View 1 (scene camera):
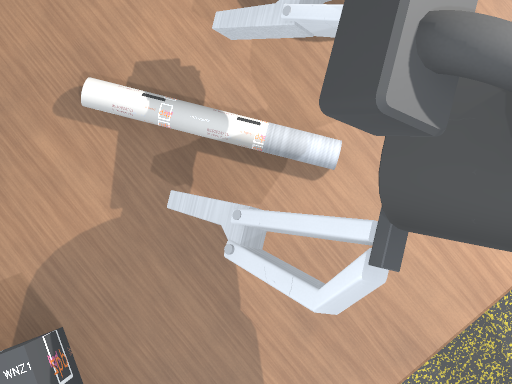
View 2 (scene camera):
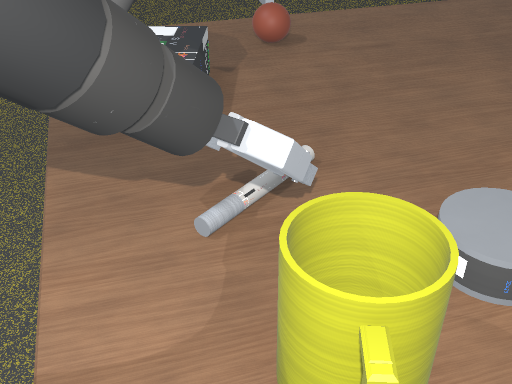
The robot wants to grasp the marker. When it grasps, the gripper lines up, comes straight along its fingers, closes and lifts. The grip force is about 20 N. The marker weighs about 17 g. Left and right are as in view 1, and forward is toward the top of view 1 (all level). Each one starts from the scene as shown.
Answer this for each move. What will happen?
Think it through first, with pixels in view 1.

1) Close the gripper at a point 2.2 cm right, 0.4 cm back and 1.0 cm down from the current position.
Open fingertips: (228, 203) and (265, 48)
Their height above the table: 2.5 cm
Way in: clear.
Between the pads: nothing. They close 0.4 cm to the side of it.
Answer: The fingers miss it, and close on air.

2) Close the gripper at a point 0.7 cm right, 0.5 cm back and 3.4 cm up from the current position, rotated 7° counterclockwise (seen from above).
Open fingertips: (201, 200) and (223, 18)
Their height above the table: 6.9 cm
Way in: clear.
Between the pads: nothing. They close 6.1 cm to the side of it.
Answer: The fingers miss it, and close on air.

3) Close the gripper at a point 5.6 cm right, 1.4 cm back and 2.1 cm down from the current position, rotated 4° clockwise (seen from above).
Open fingertips: (289, 220) and (335, 73)
Their height above the table: 1.3 cm
Way in: clear.
The fingers overlap it by 1.3 cm from their tips.
Width at the pads: 1.5 cm
Once gripped, the pads press on it about 5° from head-on.
Weight: about 17 g
Center of mass: (212, 123)
The pads can hold that.
Answer: It's held firmly, and lifts cleanly.

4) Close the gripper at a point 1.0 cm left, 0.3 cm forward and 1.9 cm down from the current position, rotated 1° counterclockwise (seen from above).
Open fingertips: (169, 190) and (205, 40)
Their height above the table: 1.5 cm
Way in: clear.
The fingers overlap it by 1.0 cm from their tips.
Width at the pads: 1.4 cm
Once gripped, the pads press on it about 15° from head-on.
Weight: about 17 g
Center of mass: (212, 123)
The pads can hold that.
Answer: It's held firmly, and lifts cleanly.

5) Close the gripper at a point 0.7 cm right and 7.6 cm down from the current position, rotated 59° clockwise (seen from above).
Open fingertips: (160, 157) and (287, 118)
Their height above the table: -4.1 cm
Way in: a finger hits the table at (179, 253).
Answer: A finger hits the table on the way in.
